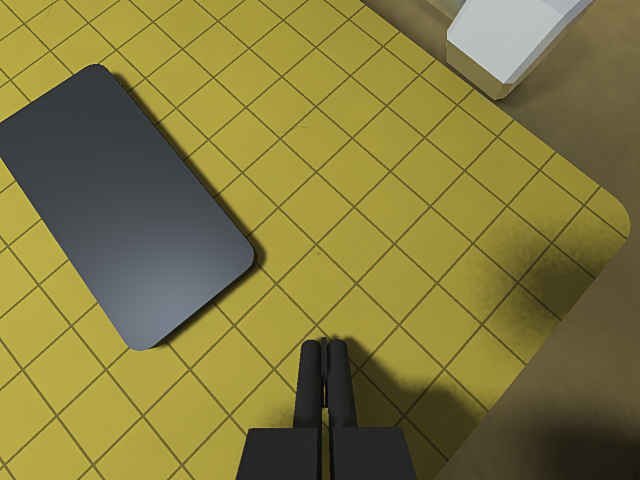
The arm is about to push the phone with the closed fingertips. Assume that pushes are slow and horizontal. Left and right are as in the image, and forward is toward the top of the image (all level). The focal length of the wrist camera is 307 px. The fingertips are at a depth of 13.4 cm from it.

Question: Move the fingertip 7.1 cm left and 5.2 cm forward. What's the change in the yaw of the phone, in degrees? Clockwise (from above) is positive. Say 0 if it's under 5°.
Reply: 0

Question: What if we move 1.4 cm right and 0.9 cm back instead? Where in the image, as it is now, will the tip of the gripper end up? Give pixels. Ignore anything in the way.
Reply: (357, 375)
